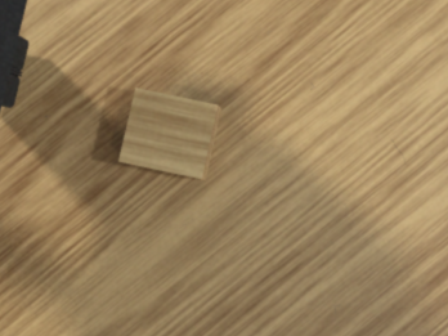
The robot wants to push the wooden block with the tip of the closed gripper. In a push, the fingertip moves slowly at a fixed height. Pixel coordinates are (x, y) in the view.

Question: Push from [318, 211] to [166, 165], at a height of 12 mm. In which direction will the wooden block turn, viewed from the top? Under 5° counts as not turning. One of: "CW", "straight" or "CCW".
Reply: CW
